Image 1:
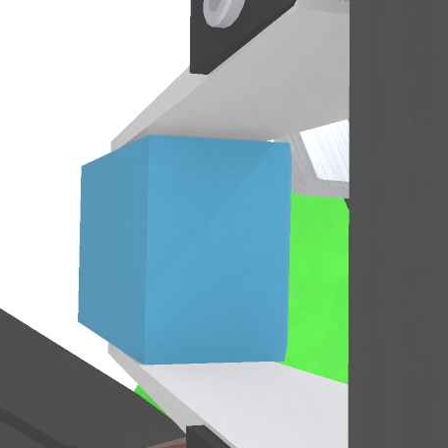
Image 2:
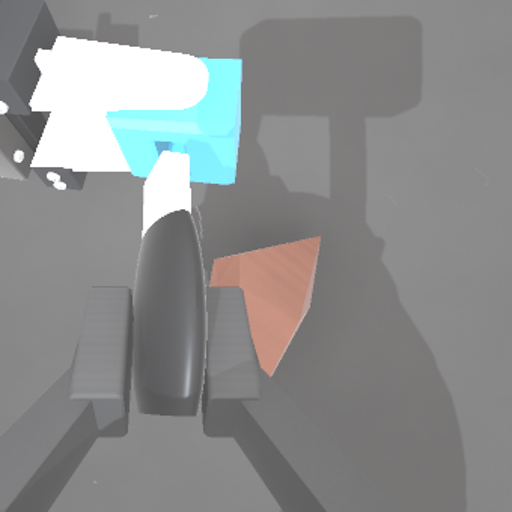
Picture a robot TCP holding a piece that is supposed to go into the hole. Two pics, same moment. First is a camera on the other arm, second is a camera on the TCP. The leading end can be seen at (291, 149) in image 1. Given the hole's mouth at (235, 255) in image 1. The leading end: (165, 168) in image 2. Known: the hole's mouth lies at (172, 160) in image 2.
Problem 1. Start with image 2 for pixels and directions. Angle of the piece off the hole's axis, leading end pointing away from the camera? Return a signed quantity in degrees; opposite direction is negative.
+2
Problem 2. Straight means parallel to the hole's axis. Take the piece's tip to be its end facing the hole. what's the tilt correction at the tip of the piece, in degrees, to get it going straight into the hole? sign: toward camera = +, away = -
+2°
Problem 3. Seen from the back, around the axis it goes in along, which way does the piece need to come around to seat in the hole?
Counterclockwise
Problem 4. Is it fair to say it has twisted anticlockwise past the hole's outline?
No
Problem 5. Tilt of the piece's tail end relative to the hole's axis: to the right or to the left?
Right
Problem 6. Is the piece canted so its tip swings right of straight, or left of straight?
Left
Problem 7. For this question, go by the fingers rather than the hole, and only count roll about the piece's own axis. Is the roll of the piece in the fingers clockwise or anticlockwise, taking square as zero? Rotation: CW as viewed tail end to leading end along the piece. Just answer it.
Clockwise
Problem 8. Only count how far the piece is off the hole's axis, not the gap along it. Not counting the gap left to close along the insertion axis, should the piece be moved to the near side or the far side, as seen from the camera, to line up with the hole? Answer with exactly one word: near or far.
far
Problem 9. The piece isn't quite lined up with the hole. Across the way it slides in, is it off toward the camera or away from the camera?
toward
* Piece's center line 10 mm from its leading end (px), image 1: (324, 152)
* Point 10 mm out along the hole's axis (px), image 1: (278, 255)
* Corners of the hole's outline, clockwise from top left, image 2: (152, 142), (182, 144), (189, 176), (163, 174)
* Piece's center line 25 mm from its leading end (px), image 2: (165, 261)
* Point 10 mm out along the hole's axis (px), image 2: (166, 186)
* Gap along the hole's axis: 15.5 mm
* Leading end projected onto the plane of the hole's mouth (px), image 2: (174, 121)
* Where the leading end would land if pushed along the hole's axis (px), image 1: (227, 145)
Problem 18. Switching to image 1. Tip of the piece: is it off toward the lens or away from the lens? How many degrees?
Toward the lens, 10°
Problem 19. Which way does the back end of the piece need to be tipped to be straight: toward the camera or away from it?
The back end needs to be tipped toward the camera.
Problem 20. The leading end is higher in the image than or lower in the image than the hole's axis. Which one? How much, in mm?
23.1 mm higher
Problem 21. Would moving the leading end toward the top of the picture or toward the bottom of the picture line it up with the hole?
Down
